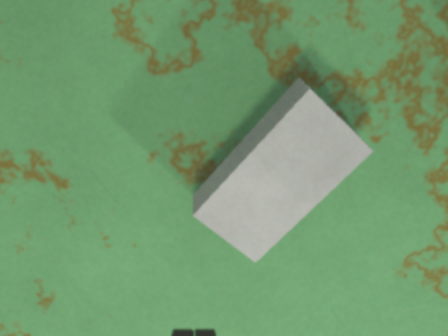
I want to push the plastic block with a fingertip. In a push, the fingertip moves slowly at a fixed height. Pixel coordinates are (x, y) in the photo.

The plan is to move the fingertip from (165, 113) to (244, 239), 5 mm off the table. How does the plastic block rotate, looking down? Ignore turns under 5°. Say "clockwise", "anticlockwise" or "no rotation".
anticlockwise
